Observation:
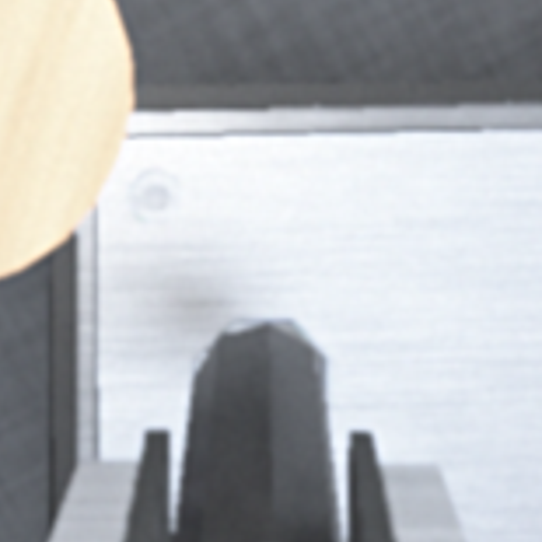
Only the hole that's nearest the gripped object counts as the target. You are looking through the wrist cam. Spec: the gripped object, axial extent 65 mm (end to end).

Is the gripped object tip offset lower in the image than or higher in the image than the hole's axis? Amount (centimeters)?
Higher, 0.45 cm
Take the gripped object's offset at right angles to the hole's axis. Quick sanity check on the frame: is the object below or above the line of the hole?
Above
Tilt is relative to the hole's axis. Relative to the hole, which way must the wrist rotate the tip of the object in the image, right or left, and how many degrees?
Left, 10 degrees
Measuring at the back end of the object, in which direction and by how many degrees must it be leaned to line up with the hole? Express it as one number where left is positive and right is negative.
-10°
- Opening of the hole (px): (263, 389)
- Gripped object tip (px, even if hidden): (259, 387)
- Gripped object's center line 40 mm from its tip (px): (259, 519)
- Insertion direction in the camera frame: [-0.14, -0.12, 0.98]
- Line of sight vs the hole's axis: 17°
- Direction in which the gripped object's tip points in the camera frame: [0.04, -0.12, 0.99]
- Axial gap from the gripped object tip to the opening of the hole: 1.72 cm
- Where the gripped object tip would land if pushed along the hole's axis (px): (228, 345)
